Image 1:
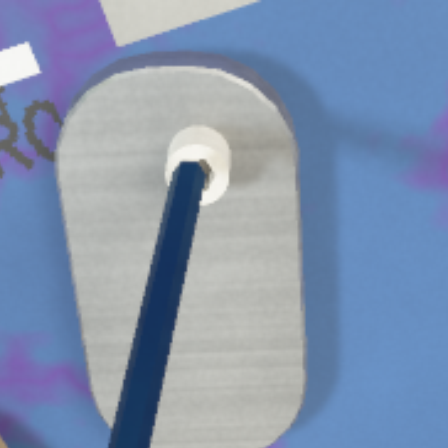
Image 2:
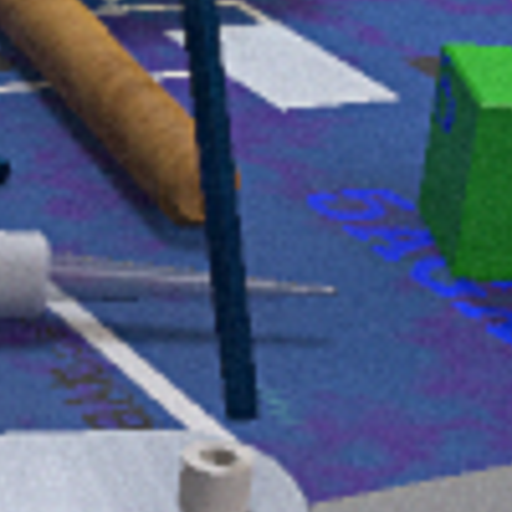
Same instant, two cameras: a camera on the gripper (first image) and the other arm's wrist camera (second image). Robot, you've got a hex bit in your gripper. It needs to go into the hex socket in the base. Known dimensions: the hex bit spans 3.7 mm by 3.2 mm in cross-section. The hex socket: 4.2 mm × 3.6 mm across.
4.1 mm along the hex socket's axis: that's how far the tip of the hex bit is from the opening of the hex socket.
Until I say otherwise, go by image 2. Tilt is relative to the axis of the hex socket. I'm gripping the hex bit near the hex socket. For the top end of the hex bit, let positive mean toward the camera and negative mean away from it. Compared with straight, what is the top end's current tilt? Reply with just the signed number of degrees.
-2
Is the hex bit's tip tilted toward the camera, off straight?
Yes.
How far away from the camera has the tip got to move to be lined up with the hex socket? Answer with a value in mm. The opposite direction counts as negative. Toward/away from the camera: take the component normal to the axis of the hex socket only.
-1
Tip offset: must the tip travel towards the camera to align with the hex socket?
yes
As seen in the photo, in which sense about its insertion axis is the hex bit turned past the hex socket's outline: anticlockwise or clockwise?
clockwise
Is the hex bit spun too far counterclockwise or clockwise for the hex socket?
Clockwise
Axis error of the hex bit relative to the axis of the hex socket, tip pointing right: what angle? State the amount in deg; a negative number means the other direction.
12
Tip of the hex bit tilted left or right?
Right
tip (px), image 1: (189, 172)
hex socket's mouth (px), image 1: (197, 175)
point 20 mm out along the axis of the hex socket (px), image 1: (187, 257)
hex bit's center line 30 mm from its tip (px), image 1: (148, 358)
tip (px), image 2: (242, 416)
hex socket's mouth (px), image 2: (218, 456)
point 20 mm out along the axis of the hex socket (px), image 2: (241, 269)
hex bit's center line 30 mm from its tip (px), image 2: (211, 122)
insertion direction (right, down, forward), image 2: [-0.13, 0.89, 0.43]
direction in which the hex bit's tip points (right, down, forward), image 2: [0.07, 0.91, 0.41]
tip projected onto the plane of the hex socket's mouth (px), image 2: (238, 453)
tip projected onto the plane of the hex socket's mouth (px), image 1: (191, 157)
